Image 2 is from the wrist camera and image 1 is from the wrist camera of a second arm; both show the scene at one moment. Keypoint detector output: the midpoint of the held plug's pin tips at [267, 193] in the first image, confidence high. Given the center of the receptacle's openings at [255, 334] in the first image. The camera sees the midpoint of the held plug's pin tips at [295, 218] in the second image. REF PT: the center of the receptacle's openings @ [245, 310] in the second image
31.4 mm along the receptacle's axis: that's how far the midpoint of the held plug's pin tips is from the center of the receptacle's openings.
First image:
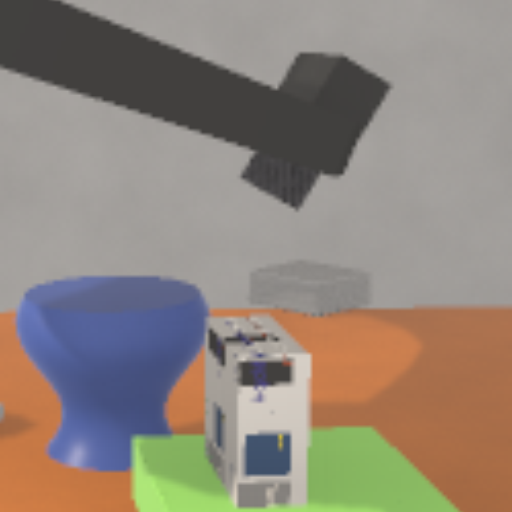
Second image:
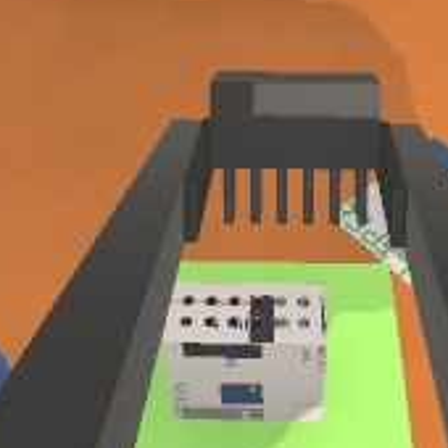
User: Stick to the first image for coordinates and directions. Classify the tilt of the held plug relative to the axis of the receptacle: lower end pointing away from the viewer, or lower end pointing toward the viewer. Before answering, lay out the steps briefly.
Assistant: If it were straight, the held plug would be seen about 82° from end-on
It's seen about 90° from end-on
Its rear end leans 90 - 82 = 8° away from the viewer, so its lower end points toward the viewer
Answer: toward
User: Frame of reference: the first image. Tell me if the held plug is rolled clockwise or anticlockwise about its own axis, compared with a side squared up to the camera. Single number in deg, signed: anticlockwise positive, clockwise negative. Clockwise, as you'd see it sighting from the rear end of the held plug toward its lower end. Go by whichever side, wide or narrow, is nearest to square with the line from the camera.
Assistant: 14
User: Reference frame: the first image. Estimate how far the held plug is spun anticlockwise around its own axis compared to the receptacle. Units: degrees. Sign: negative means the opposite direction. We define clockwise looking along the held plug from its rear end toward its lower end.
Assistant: -1
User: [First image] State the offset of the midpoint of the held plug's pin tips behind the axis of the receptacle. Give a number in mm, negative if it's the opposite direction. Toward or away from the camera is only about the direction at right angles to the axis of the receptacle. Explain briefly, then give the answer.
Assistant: The first image: lower end at [267, 193], receptacle at [255, 334]
The second image: lower end at [295, 218], receptacle at [245, 310]
Let g be the gap along the axis, d the offset away from the first image's camera, and s the offset to the right in the first image
s ≈ 1.9 mm
In the first image it looks 28.0 mm out along the axis: 0.97 g + 0.24 d = 28.0
In the second image it looks 10.3 mm across the axis (right is positive): -0.95 d + 0.3 s = 10.3
Solving: g = 31.4 mm, d = -10.2 mm
Answer: -10.2
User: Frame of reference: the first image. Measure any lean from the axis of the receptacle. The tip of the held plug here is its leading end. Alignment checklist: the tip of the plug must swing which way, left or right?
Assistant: right
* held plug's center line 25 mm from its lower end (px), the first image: [335, 80]
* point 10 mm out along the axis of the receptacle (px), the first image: [256, 288]
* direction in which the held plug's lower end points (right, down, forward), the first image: [-0.49, 0.85, 0.22]
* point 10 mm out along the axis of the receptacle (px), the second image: [244, 282]
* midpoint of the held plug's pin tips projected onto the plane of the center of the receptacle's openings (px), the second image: [293, 313]
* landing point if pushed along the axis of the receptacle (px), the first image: [264, 346]
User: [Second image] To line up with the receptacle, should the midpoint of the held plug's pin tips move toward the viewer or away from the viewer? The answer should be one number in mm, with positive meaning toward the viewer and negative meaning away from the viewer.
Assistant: -0.7
